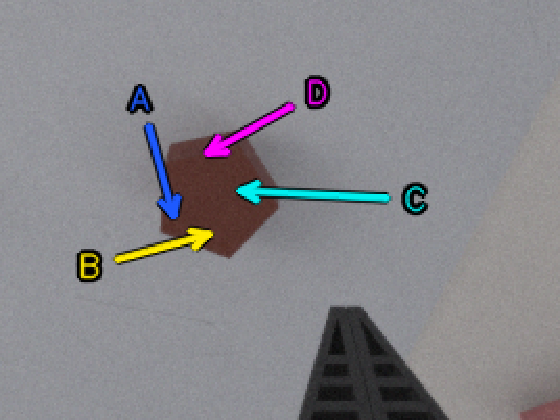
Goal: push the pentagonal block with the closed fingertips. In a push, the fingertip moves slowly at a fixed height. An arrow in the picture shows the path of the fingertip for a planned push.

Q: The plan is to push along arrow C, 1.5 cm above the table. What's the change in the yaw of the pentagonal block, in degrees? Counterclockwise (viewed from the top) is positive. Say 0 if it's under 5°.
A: 0
